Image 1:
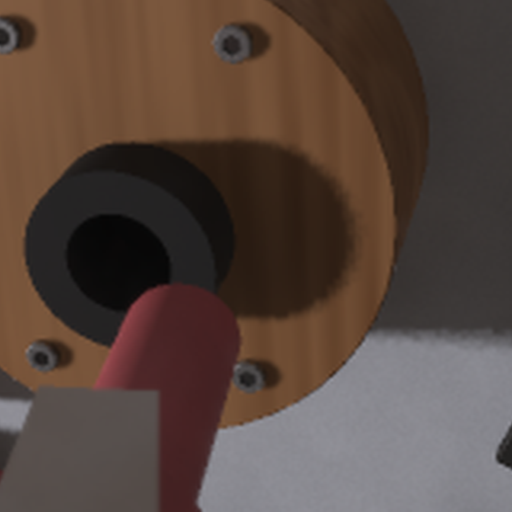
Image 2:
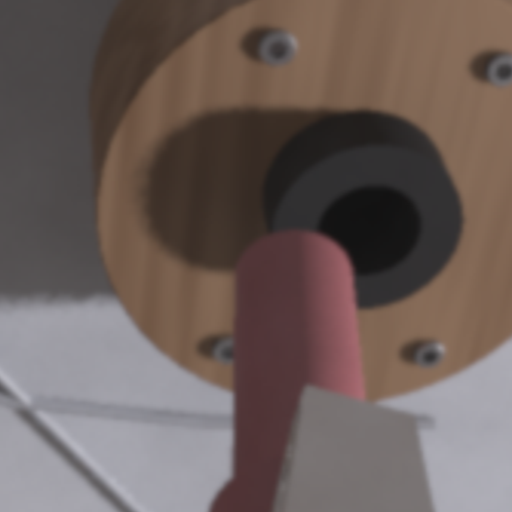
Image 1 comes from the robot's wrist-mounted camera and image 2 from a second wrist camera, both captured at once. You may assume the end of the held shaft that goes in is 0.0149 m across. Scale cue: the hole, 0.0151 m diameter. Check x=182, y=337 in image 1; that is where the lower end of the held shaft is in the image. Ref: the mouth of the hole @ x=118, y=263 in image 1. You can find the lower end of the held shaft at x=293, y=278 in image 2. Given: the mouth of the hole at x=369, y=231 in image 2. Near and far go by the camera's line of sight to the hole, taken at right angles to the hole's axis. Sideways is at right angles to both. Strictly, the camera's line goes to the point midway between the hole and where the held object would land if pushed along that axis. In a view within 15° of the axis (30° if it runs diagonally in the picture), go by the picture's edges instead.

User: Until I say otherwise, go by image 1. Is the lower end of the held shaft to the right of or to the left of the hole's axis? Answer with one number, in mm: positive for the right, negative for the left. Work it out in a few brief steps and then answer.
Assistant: Leading end at x=182, y=337, hole at x=118, y=263
Gap along the axis ≈ 15.0 mm
Pushed straight in, it lands at x=213, y=282
Its miss has a component of 90.0 px to the right
Scale that way ≈ 7.38 px/mm
Offset = 90.0 / 7.38 = 12.2 mm
Answer: 12.2

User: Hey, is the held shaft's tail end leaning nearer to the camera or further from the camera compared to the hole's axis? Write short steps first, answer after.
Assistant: Leading end at x=182, y=337
10 mm back along its center line: x=167, y=376
If it were straight, that would be at x=158, y=379
The difference has a component of 6.7 px nearer to the camera
At about 6.79 px/mm, that's 6.7 / 6.79 = 1.0 mm
Its tail end leans asin(1.0 / 10) = 6° that way, so its leading end points further from the camera
Answer: Nearer

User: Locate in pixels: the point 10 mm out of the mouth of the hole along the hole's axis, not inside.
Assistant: x=93, y=298

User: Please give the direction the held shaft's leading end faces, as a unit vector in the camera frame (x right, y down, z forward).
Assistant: [0.14, -0.41, 0.90]

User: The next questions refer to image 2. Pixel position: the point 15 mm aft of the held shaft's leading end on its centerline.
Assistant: x=296, y=353

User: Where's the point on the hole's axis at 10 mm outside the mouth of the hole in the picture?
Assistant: x=383, y=271

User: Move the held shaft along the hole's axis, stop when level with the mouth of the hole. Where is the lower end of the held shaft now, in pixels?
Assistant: x=276, y=216

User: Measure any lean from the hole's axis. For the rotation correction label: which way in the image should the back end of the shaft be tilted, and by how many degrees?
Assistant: Right, 7°

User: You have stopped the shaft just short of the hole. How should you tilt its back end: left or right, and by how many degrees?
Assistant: Right, 7°
